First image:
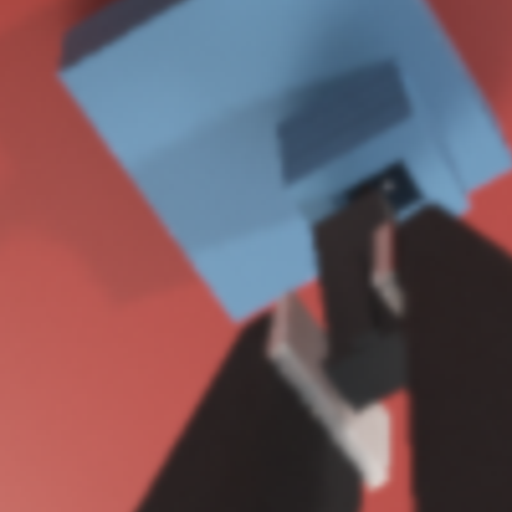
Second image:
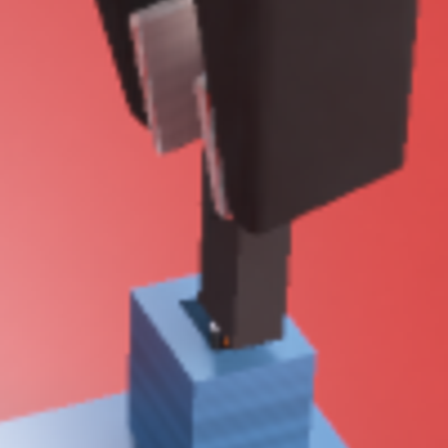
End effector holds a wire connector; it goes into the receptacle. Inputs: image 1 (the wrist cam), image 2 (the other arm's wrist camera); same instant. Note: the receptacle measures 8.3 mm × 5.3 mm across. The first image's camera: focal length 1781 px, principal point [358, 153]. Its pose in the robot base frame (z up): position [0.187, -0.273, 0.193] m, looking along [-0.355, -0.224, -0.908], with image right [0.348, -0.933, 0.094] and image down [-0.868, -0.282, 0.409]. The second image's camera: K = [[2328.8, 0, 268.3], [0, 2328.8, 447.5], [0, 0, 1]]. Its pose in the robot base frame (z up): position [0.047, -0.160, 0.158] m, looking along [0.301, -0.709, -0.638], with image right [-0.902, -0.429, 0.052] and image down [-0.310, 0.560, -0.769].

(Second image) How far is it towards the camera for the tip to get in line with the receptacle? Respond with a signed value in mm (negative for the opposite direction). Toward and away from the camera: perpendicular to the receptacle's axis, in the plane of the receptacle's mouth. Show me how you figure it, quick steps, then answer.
The second image: tip at [240, 322], receptacle at [221, 320]
The first image: tip at [356, 224], receptacle at [378, 198]
Let g be the gap along the axis, d the offset away from the second image's camera, and s the offset to the right in the second image
s ≈ 1.7 mm
In the second image it looks -0.1 mm out along the axis: 0.8 g + 0.6 d = -0.1
In the first image it looks -2.8 mm across the axis (right is positive): 0.99 d - 0.15 s = -2.8
Solving: g = 1.8 mm, d = -2.6 mm
Answer: -2.6
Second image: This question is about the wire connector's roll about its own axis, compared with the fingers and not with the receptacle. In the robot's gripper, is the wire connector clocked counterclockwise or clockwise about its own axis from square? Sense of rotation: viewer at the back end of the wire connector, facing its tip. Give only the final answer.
Clockwise
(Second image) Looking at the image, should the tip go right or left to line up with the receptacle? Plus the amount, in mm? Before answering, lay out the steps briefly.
Tip at [240, 322], receptacle at [221, 320]
Gap along the axis ≈ 1.8 mm
Pushed straight in, it lands at [239, 338]
Its miss has a component of 18.5 px right
Scale that way ≈ 10.88 px/mm
Offset = 18.5 / 10.88 = 1.7 mm
Answer: Left, 1.7 mm
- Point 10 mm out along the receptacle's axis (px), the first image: [389, 243]
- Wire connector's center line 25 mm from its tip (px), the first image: [381, 350]
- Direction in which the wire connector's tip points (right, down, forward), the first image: [-0.09, -0.41, 0.91]
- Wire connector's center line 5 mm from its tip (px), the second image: [242, 277]
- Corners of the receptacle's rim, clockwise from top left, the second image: [177, 301], [229, 289], [267, 339], [213, 352]
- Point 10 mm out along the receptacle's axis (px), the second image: [226, 230]
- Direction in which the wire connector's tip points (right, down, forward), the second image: [-0.05, 0.77, 0.64]
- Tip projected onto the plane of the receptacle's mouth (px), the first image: [354, 216]
